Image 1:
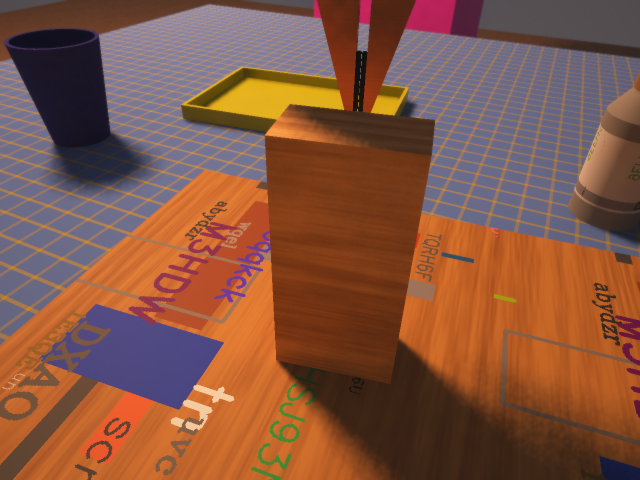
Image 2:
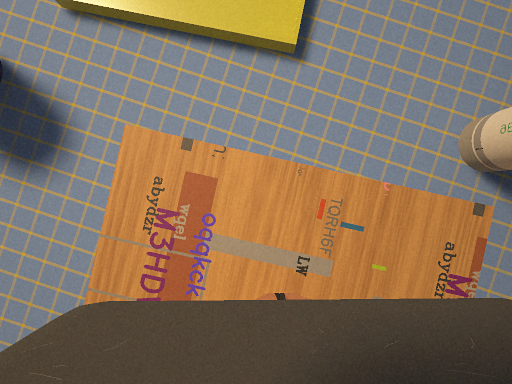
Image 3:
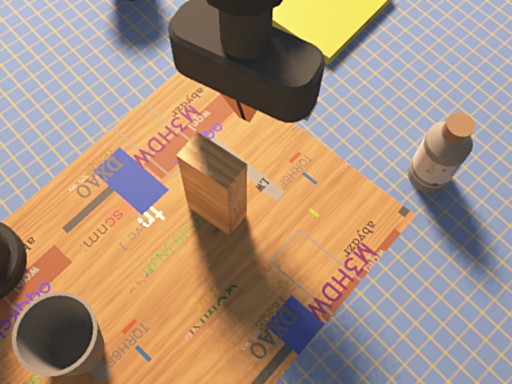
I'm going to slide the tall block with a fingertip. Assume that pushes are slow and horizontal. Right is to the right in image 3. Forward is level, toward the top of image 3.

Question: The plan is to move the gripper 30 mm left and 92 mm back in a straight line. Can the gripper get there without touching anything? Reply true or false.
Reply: false
